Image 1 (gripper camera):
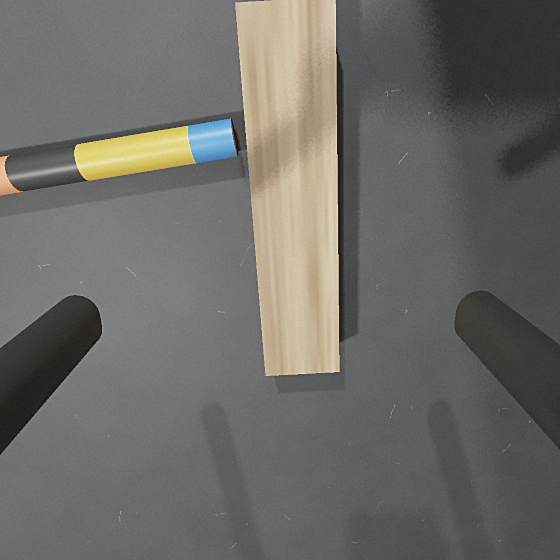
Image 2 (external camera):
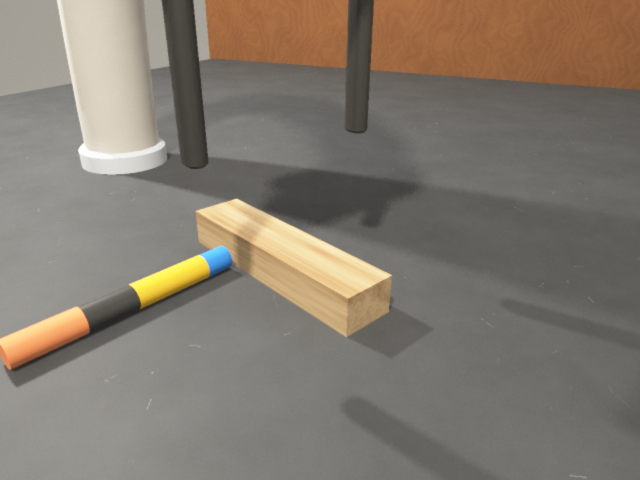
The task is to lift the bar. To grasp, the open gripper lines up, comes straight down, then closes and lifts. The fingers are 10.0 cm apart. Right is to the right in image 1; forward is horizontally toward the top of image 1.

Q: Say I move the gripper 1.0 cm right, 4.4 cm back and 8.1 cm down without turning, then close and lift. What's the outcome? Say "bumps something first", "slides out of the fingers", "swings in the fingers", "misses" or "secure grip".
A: secure grip

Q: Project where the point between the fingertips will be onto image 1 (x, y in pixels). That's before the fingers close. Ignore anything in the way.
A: (298, 327)

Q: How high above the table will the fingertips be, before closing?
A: 1.3 cm
